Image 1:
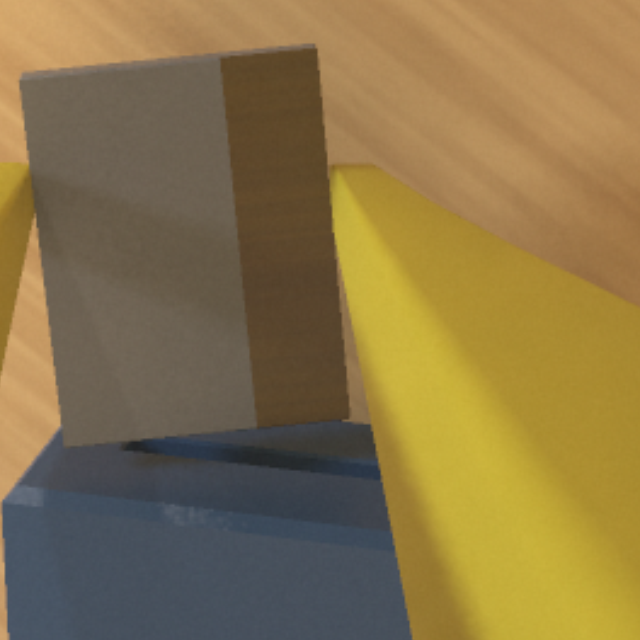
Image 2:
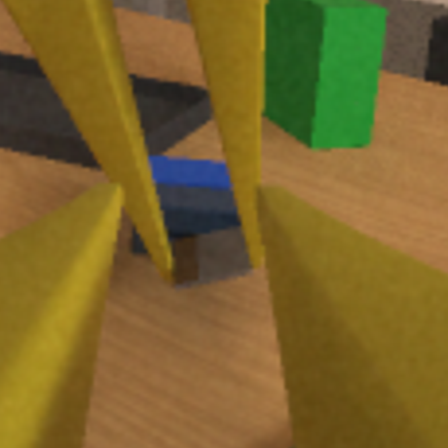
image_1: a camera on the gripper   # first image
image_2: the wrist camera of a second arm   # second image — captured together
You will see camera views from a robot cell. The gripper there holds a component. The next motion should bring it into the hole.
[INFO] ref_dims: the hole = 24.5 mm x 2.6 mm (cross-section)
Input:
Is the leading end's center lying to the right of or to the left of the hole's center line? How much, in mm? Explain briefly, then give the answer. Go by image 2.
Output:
Leading end at x=208, y=235, hole at x=195, y=237
Gap along the axis ≈ 3.3 mm
Pushed straight in, it lands at x=209, y=231
Its miss has a component of 12.4 px right
Scale that way ≈ 2.99 px/mm
Offset = 12.4 / 2.99 = 4.1 mm
Answer: 4.1 mm right
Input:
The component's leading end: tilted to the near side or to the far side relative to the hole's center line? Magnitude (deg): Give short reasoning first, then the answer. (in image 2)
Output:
If it were straight, the component would be seen about 24° from end-on
It's seen about 25° from end-on
Its rear end leans 25 - 24 = 1° to the far side, so its leading end points to the near side
Answer: 1° to the near side
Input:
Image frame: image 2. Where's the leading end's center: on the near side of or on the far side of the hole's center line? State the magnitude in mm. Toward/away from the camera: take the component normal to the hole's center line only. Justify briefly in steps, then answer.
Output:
Image 2: leading end at x=208, y=235, hole at x=195, y=237
Image 1: leading end at x=207, y=429, hole at x=264, y=457
Let g be the gap along the axis, d the offset away from image 2's camera, and s the offset to the right in image 2
s ≈ 4.2 mm
In image 2 it looks -1.1 mm out along the axis: 0.41 g + 0.91 d - 0.01 s = -1.1
In image 1 it looks 2.3 mm out along the axis: 0.88 g + 0.45 d + 0.13 s = 2.3
Solving: g = 3.4 mm, d = -2.7 mm
Answer: 2.7 mm to the near side
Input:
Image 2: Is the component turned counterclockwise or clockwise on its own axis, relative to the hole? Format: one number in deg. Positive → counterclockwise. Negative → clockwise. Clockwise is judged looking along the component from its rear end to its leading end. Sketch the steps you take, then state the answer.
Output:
Across its leading end, its midline runs from x=173, y=243 to x=244, y=228
Matched to the hole, that would run from x=172, y=233 to x=244, y=237
So it's rolled about 17° counterclockwise
Answer: 17
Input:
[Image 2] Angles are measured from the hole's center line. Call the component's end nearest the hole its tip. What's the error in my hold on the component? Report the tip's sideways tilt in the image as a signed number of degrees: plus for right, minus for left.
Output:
-5°
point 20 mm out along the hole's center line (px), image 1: x=260, y=235
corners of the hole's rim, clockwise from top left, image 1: x=132, y=434, x=409, y=466, x=404, y=481, x=122, y=448
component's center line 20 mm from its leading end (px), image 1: x=183, y=202
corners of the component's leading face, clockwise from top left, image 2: x=172, y=240, x=243, y=225, x=244, y=230, x=174, y=246
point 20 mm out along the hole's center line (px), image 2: x=192, y=262
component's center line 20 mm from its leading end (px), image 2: x=211, y=262
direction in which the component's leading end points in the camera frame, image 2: [-0.05, -0.26, 0.96]
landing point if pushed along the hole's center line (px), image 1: x=208, y=465
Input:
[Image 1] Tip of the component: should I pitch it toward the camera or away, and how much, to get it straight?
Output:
Away, 2°
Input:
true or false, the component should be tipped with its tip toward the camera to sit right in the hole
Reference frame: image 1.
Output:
false
